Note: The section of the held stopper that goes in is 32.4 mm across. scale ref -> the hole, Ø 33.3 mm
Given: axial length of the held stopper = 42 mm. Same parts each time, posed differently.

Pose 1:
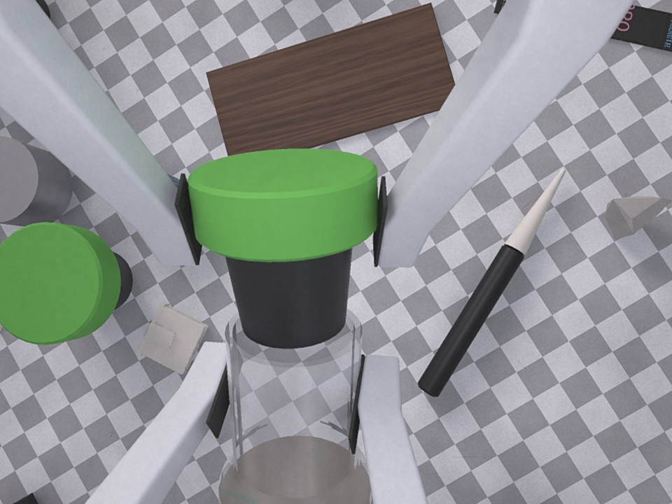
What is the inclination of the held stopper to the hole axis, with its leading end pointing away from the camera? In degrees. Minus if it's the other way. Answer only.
0
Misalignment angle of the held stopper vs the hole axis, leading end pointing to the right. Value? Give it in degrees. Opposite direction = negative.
3
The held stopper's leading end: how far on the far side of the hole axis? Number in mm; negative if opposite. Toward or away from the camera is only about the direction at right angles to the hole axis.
0.1
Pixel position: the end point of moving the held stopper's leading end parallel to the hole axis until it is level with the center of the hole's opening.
[294, 327]

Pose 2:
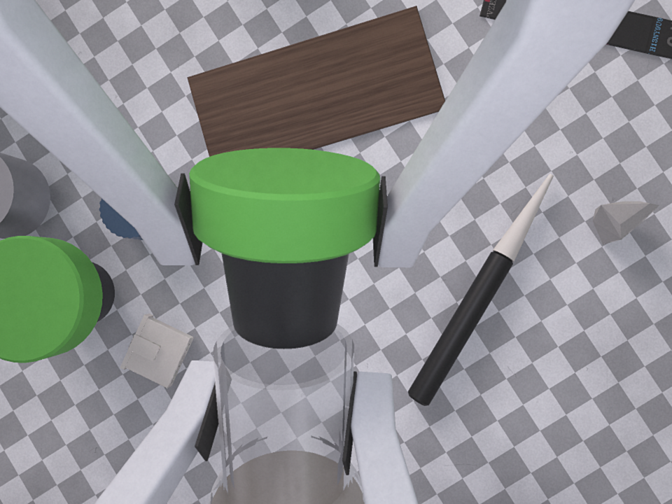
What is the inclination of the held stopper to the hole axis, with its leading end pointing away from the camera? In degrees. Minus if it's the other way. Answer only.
0
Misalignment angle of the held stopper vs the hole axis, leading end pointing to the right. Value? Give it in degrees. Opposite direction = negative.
-1
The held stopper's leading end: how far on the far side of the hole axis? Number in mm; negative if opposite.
5.5
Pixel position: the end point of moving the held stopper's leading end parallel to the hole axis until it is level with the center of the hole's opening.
[285, 335]

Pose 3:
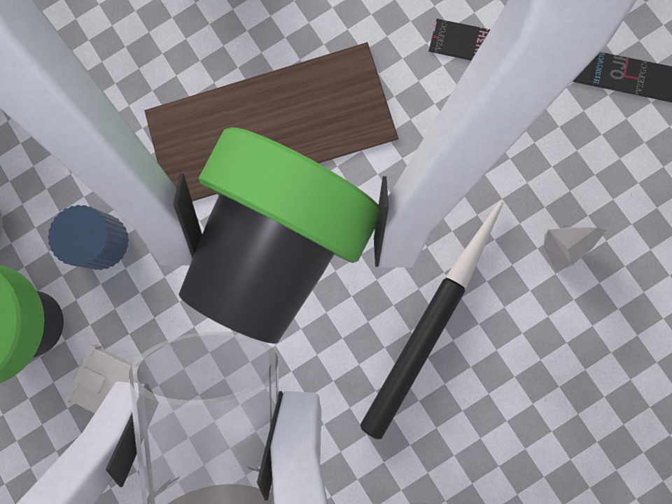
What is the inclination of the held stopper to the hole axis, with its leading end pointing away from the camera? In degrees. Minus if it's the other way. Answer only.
-12
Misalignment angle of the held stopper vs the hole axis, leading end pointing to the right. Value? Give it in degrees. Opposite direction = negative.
-30
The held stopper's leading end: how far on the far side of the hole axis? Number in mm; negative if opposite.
1.6
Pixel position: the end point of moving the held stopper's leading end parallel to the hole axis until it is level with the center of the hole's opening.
[231, 358]

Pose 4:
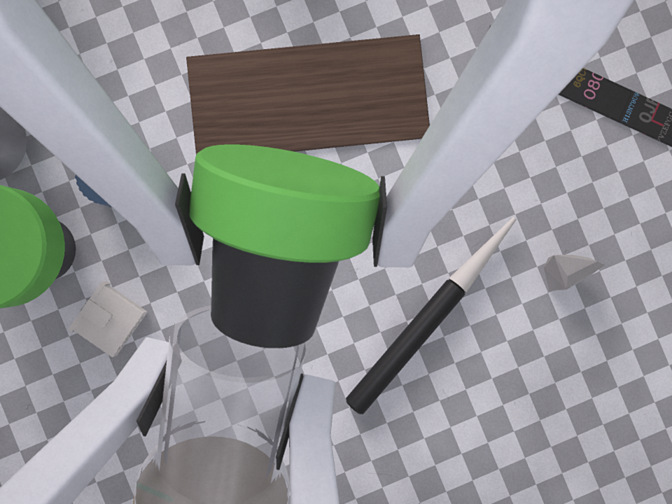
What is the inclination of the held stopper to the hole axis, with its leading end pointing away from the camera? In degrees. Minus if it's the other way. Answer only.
-3
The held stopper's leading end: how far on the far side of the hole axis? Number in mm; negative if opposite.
-1.4
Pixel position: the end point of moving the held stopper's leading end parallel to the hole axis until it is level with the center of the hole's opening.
[259, 345]

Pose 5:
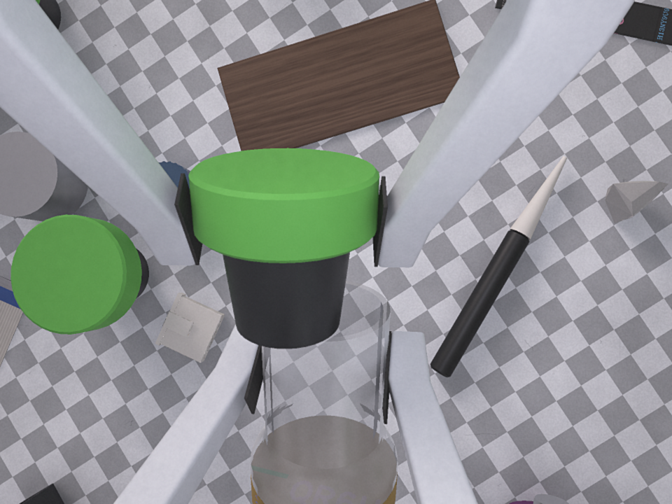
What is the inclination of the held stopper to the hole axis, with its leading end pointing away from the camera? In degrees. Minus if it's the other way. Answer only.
1
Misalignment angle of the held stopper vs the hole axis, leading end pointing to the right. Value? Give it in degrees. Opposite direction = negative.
0
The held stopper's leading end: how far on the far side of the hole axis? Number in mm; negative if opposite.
-7.9
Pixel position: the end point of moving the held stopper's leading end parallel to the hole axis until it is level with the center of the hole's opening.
[288, 321]

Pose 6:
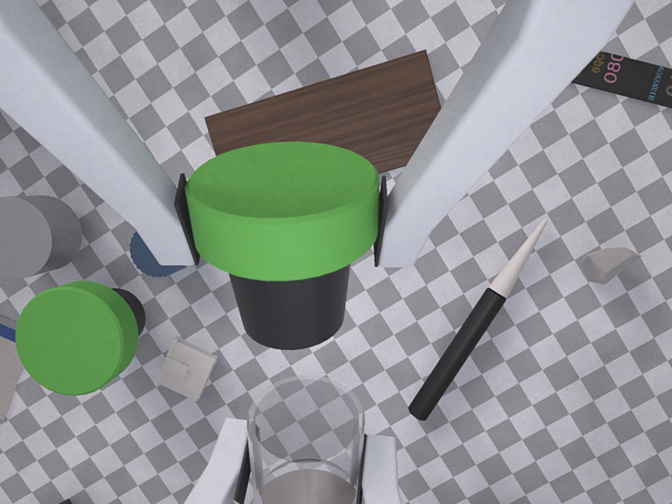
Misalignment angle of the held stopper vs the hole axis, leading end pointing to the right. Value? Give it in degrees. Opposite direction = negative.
2
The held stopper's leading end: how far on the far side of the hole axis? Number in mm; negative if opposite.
1.0
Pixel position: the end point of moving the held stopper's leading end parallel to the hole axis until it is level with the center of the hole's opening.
[296, 415]

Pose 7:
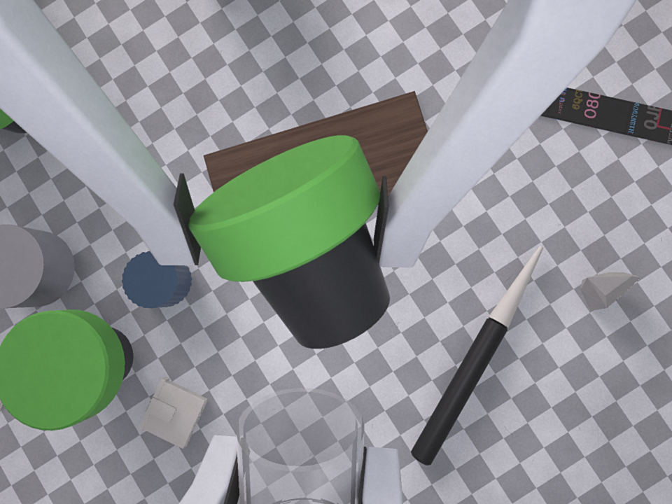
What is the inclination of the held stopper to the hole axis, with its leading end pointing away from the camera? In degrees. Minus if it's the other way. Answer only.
4
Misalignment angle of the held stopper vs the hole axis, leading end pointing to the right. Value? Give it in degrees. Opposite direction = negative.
25
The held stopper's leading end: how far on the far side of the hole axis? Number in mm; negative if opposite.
1.2
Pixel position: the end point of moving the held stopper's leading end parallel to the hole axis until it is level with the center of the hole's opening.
[339, 422]

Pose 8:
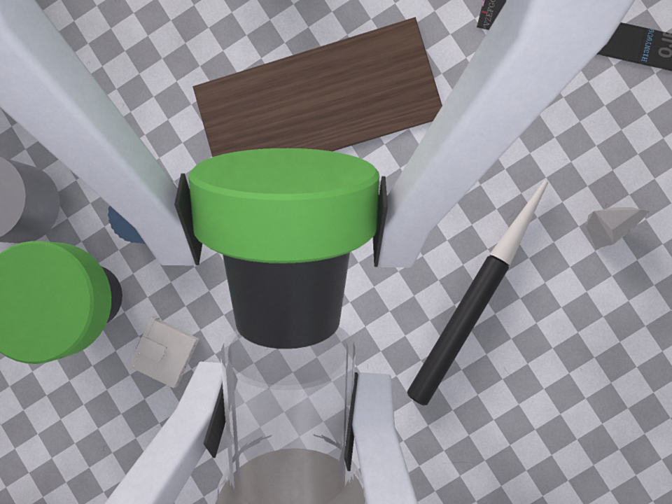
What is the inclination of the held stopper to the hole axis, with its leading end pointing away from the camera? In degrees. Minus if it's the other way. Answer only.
0
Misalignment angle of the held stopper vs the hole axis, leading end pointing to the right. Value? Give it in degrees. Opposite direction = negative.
0
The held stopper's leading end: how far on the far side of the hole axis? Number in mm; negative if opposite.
0.0
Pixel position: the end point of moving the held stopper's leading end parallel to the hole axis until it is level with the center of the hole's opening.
[288, 348]
